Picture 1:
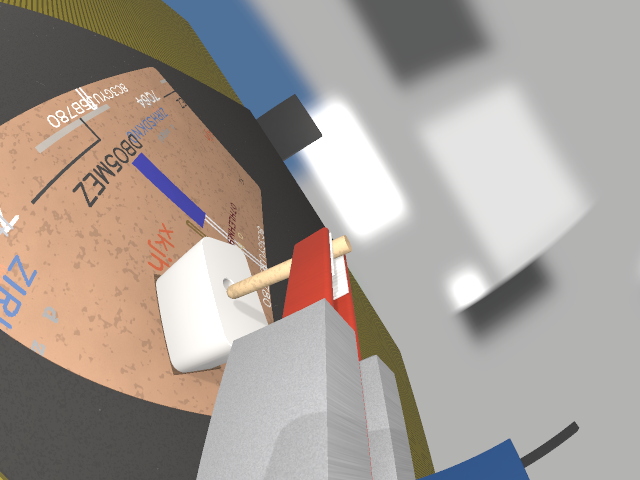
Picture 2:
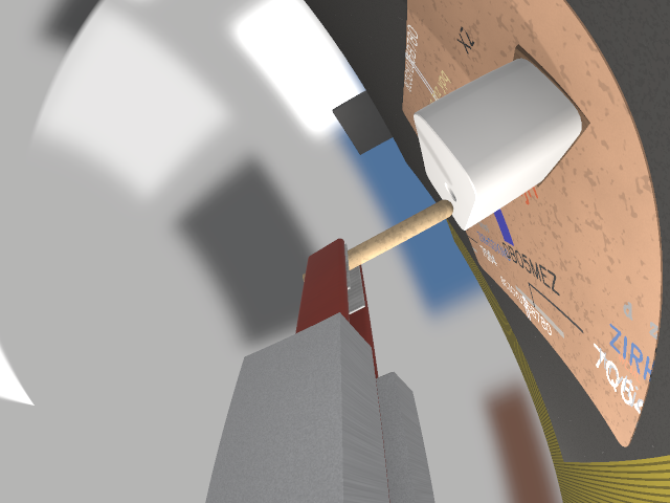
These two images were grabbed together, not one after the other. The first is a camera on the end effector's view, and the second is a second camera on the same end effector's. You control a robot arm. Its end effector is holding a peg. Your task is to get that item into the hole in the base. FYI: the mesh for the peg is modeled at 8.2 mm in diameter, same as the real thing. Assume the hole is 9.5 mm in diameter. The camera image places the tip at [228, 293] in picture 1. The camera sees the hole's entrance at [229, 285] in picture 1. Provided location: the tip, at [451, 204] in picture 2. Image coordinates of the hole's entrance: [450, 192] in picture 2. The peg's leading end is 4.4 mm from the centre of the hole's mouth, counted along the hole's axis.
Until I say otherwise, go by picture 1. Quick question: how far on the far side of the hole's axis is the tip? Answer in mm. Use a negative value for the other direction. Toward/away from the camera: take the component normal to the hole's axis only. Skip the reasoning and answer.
-10.6

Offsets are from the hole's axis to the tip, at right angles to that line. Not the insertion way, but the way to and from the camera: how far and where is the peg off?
10.6 mm too close to the camera

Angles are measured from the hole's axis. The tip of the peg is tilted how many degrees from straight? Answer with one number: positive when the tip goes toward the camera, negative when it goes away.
-3°

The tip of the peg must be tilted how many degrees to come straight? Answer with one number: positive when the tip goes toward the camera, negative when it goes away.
+3°
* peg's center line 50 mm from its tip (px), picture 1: [301, 263]
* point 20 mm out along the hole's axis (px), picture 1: [251, 270]
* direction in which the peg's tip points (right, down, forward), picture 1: [-0.87, 0.39, 0.30]
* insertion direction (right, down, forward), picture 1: [-0.82, 0.51, 0.26]
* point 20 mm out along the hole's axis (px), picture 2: [416, 213]
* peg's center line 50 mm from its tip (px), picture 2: [354, 257]
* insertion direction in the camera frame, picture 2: [0.82, -0.50, -0.28]
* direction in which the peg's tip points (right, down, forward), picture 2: [0.87, -0.47, -0.16]
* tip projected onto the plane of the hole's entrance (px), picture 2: [459, 199]
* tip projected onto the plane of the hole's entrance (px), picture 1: [224, 297]

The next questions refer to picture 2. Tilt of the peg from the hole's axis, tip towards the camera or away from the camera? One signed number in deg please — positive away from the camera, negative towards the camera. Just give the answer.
7

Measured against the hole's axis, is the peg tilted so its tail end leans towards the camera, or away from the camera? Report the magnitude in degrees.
towards, 7°
